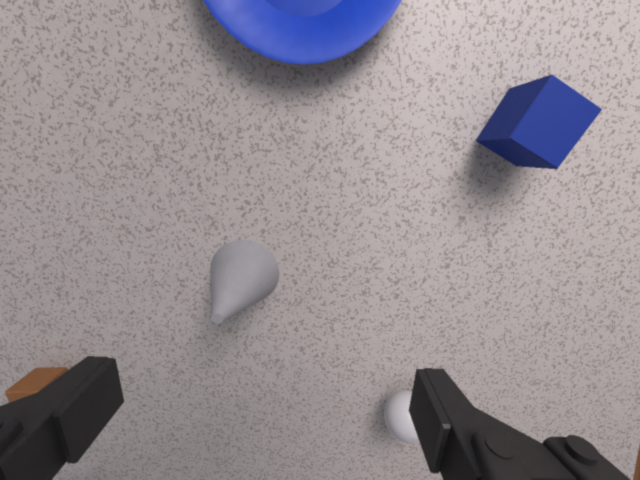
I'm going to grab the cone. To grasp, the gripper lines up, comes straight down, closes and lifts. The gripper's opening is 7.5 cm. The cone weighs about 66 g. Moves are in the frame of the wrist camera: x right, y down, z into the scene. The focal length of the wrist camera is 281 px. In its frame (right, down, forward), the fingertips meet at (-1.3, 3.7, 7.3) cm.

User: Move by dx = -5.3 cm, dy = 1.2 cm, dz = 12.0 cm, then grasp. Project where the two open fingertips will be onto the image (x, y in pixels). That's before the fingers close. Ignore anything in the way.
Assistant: (167, 309) and (277, 313)

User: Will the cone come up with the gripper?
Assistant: Yes.

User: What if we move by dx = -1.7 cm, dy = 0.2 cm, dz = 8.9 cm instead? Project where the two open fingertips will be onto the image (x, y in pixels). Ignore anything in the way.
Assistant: (201, 306) and (331, 311)

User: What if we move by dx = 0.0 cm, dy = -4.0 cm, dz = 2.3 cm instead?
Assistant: (170, 226) and (389, 237)

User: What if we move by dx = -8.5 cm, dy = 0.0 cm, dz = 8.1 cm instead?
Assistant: (70, 305) and (208, 310)

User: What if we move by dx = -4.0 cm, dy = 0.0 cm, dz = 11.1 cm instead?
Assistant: (180, 294) and (296, 299)
